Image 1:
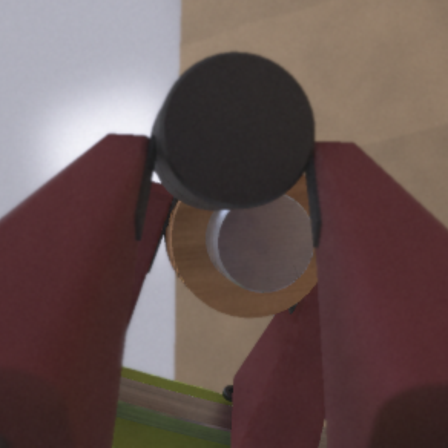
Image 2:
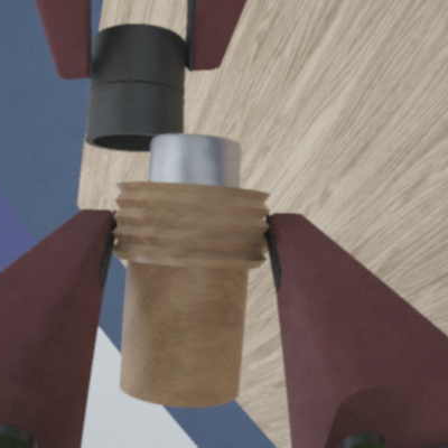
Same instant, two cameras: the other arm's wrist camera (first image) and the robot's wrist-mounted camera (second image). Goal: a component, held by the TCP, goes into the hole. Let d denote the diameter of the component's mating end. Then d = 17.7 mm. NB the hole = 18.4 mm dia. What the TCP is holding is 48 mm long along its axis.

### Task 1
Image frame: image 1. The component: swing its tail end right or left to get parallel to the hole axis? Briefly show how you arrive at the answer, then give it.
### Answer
Tip at (266, 242)
30 mm back along its center line: (230, 230)
If it were straight, that would be at (235, 237)
The difference has a component of 5.2 px left
At about 4.75 px/mm, that's 5.2 / 4.75 = 1.1 mm
Its tail end leans asin(1.1 / 30) = 2° that way, so its tip points right
=> right

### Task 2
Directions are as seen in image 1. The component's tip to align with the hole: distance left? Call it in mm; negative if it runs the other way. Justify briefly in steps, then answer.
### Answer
Tip at (266, 242), hole at (214, 145)
Gap along the axis ≈ 2.0 mm
Pushed straight in, it lands at (269, 242)
Its miss has a component of 55.3 px right
Scale that way ≈ 5.95 px/mm
Offset = 55.3 / 5.95 = 9.3 mm
=> +9.3

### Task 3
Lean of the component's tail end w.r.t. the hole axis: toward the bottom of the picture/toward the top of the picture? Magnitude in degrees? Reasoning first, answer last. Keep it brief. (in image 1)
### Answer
Tip at (266, 242)
30 mm back along its center line: (230, 230)
If it were straight, that would be at (235, 237)
The difference has a component of 7.7 px toward the top of the picture
At about 4.77 px/mm, that's 7.7 / 4.77 = 1.6 mm
Its tail end leans asin(1.6 / 30) = 3° that way, so its tip points toward the bottom of the picture
=> 3° up

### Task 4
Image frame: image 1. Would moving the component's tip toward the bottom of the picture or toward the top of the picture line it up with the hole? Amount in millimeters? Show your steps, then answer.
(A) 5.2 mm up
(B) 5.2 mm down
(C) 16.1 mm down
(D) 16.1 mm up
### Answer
Tip at (266, 242), hole at (214, 145)
Gap along the axis ≈ 2.0 mm
Pushed straight in, it lands at (269, 242)
Its miss has a component of 96.6 px toward the bottom of the picture
Scale that way ≈ 6.01 px/mm
Offset = 96.6 / 6.01 = 16.1 mm
=> D
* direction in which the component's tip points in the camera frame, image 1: [0.21, -0.15, -0.97]
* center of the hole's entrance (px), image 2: (134, 143)
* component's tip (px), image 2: (196, 141)
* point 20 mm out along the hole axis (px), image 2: (131, 235)
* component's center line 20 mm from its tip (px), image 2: (189, 245)
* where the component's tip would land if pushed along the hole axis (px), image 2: (196, 131)

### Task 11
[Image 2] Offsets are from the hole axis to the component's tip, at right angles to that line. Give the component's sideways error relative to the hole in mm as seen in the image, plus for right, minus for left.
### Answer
+12.8 mm

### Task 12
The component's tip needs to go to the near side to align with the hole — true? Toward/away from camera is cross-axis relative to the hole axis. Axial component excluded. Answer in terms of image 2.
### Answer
no

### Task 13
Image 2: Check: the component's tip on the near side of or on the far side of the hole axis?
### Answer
near side
